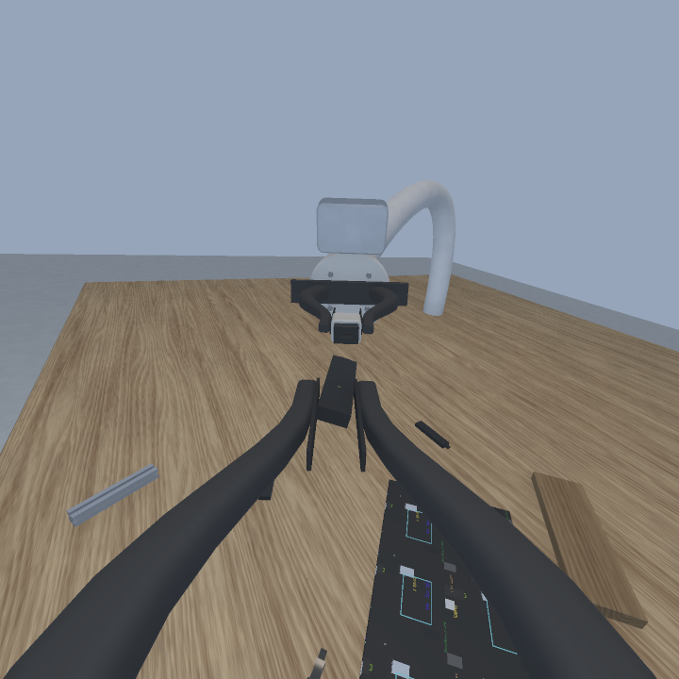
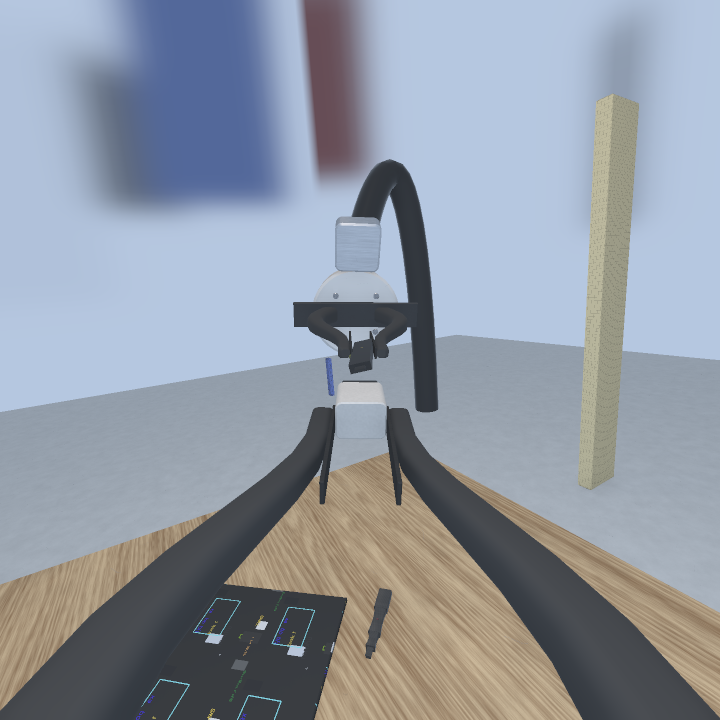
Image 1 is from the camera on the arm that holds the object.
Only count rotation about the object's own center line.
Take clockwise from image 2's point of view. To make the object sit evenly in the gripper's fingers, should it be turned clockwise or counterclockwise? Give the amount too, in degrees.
15 degrees clockwise
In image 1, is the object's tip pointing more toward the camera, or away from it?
Away
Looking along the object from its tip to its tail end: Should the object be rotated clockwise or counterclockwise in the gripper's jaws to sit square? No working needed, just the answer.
Clockwise
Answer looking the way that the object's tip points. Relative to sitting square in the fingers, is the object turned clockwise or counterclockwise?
Clockwise
